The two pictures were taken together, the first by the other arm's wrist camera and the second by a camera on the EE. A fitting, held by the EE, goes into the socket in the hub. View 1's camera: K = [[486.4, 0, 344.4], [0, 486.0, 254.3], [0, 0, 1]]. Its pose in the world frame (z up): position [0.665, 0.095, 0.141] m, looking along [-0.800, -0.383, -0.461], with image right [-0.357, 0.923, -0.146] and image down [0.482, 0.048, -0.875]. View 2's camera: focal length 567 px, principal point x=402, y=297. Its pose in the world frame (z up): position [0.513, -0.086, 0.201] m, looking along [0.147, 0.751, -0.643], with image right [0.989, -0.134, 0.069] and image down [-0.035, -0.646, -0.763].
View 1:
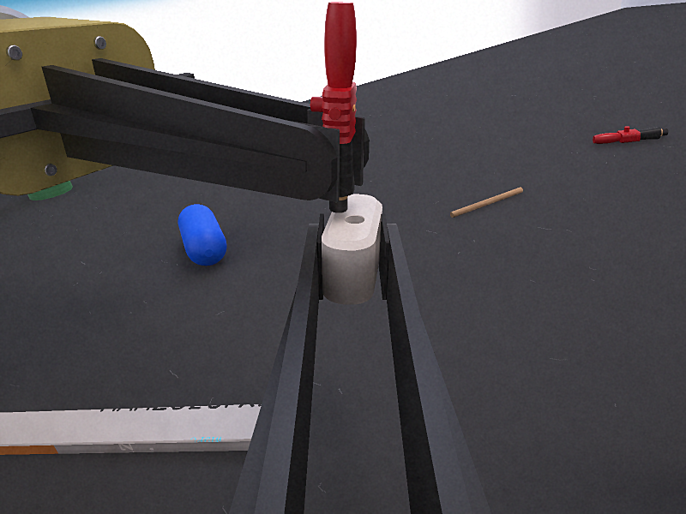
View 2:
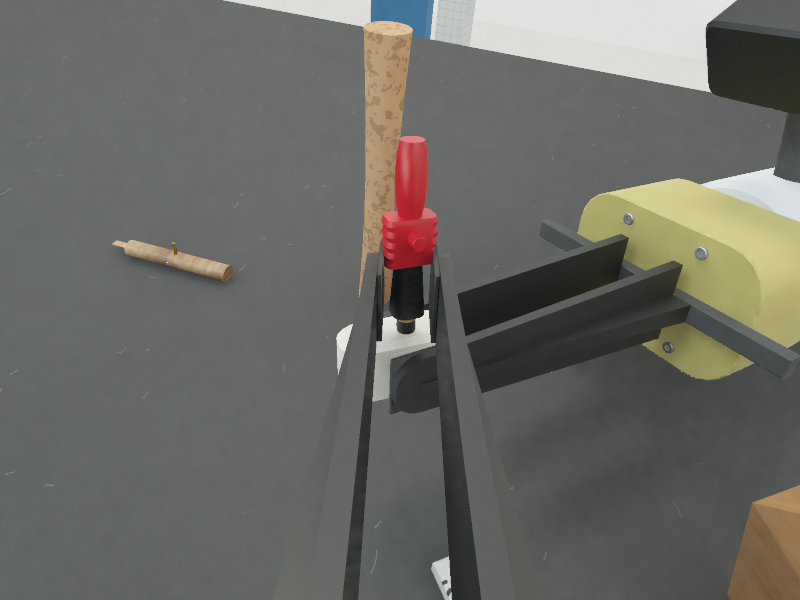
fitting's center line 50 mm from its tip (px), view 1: x=340, y=31
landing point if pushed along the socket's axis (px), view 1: x=338, y=215
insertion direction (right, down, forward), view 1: [0.00, 0.87, 0.50]
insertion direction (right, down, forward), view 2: [-0.03, 0.85, 0.53]
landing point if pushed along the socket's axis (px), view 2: x=405, y=334
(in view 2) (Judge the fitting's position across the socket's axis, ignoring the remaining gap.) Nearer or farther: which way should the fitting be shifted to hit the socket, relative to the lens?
Farther
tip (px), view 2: x=405, y=329
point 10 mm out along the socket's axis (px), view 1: x=355, y=188
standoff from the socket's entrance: 2 mm
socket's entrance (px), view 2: x=405, y=324
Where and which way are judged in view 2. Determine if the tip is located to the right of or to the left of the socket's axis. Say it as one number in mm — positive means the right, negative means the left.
0
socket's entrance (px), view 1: x=354, y=219
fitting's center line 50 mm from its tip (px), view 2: x=411, y=165
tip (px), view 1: x=338, y=209
